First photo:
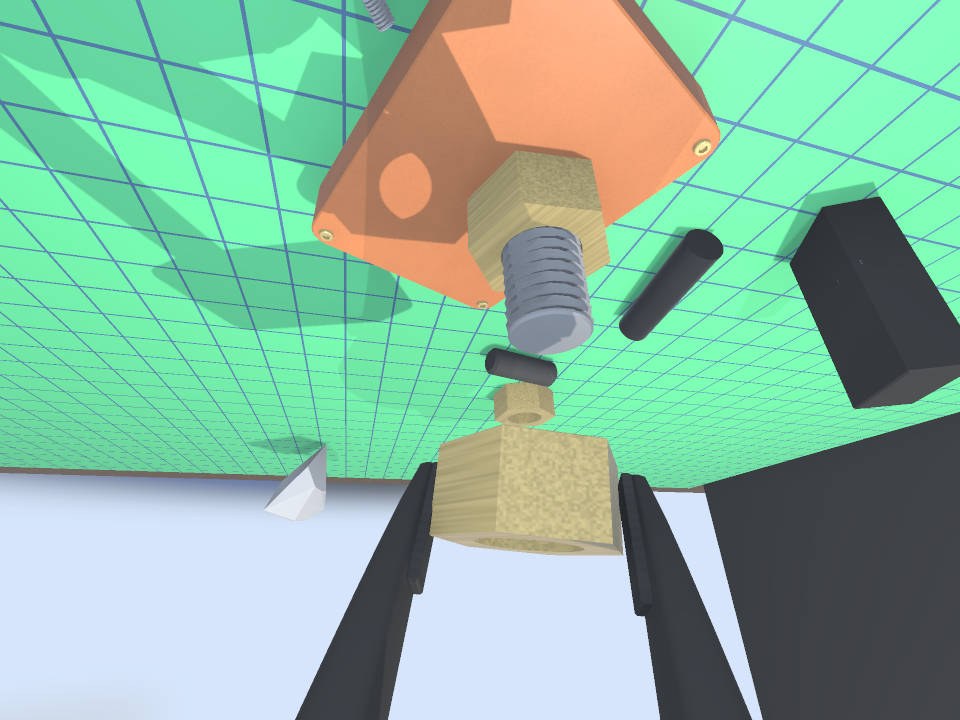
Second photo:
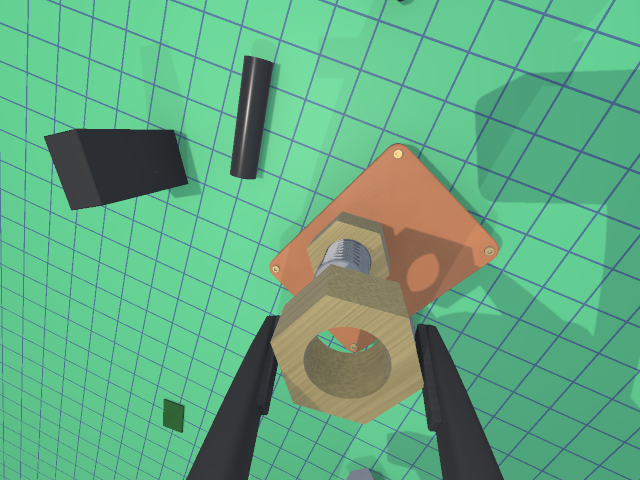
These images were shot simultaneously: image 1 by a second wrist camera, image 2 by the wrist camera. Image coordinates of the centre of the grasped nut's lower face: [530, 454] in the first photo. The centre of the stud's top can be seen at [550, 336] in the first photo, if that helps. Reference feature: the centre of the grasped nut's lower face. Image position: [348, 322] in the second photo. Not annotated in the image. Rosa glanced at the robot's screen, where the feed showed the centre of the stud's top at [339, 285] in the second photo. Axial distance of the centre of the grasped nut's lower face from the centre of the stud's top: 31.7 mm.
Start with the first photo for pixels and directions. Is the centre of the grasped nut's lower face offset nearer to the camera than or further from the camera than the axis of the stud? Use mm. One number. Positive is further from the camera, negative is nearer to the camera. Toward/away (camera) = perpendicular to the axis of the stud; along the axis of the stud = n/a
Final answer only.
1
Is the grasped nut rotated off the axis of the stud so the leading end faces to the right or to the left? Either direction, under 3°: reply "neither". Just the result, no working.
Right
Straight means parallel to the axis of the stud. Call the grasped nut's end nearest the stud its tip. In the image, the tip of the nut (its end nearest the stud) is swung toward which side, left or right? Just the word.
right
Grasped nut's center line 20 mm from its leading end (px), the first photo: [528, 543]
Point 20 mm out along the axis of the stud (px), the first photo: [558, 405]
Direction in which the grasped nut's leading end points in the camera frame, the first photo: [0.08, -0.88, 0.47]
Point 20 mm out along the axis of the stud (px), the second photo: [331, 308]
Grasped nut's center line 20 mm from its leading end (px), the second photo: [346, 363]
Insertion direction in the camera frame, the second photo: [0.23, -0.30, 0.93]
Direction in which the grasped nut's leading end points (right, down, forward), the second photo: [0.12, -0.33, 0.94]
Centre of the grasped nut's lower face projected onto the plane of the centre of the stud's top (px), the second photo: [357, 282]
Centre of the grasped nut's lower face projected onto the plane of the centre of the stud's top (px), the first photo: [521, 341]
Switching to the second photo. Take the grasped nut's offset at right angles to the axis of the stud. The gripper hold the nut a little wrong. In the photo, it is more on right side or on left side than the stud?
Right side
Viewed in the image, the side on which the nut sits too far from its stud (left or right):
Right
